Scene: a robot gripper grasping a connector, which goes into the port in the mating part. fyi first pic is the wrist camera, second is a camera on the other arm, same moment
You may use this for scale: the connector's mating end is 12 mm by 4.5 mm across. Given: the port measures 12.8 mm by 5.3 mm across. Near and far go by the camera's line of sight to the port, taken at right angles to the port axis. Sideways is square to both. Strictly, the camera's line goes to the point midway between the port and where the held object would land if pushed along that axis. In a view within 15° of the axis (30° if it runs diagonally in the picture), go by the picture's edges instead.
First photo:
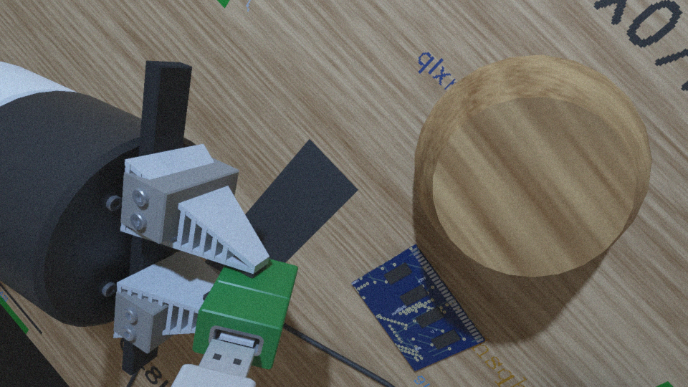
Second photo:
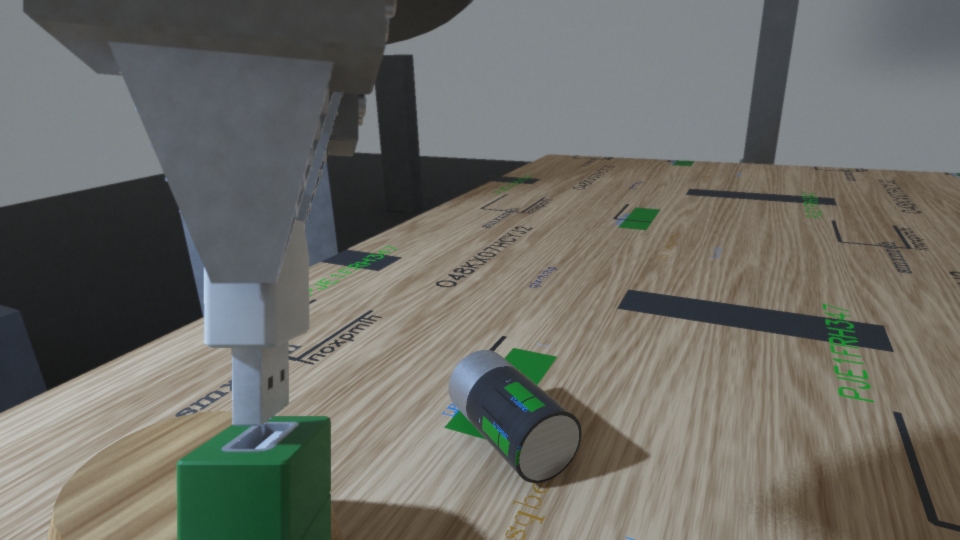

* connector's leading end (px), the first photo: (232, 349)
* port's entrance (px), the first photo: (236, 341)
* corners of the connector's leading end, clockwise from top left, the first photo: (212, 337), (255, 348), (252, 361), (209, 350)
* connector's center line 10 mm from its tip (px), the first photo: (220, 379)
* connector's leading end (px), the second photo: (262, 414)
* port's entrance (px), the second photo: (262, 435)
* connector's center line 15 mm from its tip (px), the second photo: (261, 320)
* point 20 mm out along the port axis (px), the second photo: (262, 309)
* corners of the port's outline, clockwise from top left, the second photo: (228, 449), (261, 424), (293, 424), (264, 449)
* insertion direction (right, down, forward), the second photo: [0.00, 1.00, 0.02]
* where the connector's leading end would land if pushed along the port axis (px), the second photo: (262, 435)
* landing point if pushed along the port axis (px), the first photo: (236, 340)
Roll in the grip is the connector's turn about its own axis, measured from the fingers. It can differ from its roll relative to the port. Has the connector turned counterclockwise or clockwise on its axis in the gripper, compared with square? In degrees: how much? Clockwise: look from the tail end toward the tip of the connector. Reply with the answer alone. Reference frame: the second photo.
clockwise, 16 degrees
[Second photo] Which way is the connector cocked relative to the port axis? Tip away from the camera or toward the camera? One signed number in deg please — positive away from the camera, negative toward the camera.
1
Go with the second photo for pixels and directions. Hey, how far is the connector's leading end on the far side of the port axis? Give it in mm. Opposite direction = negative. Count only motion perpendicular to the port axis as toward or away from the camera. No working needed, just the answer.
0.0
